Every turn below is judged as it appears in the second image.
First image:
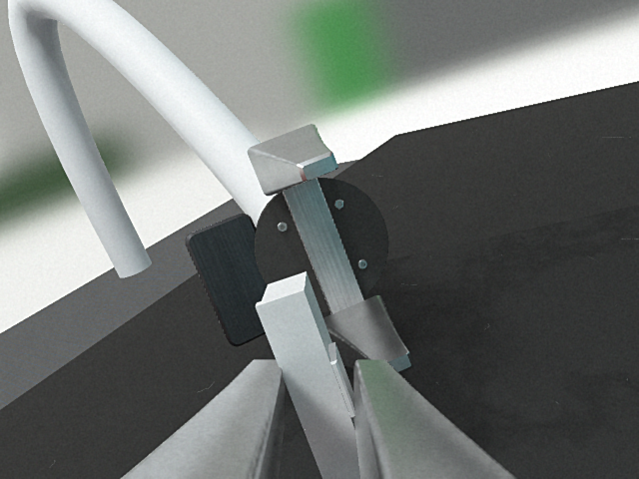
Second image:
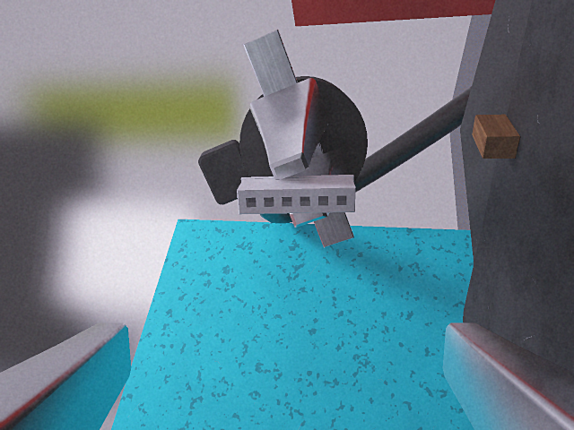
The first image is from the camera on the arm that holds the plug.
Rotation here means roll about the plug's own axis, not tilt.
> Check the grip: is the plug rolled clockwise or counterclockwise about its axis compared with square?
clockwise
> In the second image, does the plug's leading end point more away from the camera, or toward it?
toward
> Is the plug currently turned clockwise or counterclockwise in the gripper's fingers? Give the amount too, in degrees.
clockwise, 19°
